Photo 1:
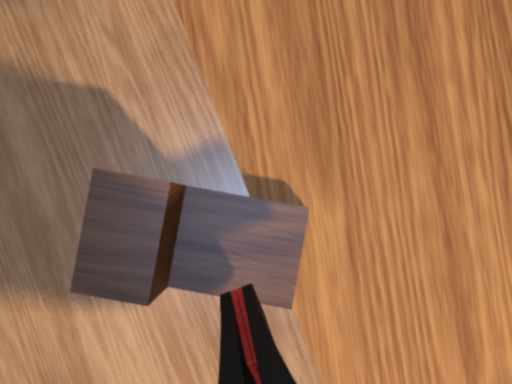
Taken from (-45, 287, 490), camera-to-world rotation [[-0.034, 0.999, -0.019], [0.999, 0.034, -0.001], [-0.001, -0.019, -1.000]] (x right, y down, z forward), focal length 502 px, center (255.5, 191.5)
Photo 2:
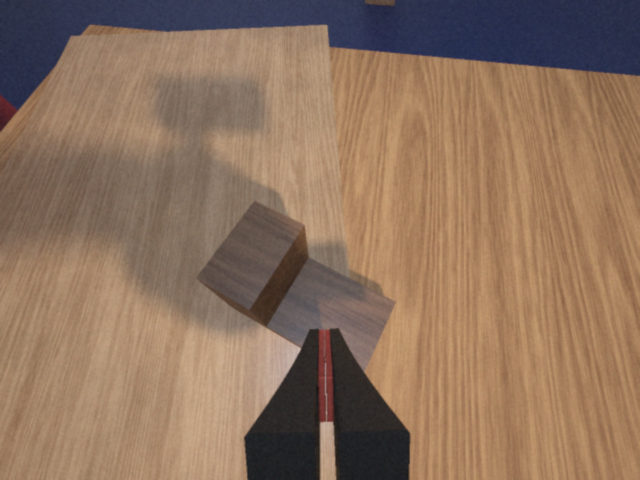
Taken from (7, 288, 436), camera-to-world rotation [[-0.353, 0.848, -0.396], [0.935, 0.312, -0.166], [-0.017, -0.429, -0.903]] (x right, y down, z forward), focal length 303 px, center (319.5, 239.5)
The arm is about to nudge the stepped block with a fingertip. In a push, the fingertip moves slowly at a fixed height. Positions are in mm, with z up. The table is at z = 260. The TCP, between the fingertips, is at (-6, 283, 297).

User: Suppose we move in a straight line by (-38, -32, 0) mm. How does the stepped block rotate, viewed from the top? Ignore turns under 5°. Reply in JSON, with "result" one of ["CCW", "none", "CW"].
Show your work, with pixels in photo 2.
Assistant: The push goes from (324, 346) to (291, 248).
In photo 2, it goes mostly up.
The center of mass is at (287, 287). Projected to the push's height, it's at (283, 276).
The push's line passes right of the center of mass.
Pushing up, right of the center of mass, turns it counterclockwise.
Answer: {"result": "CCW"}
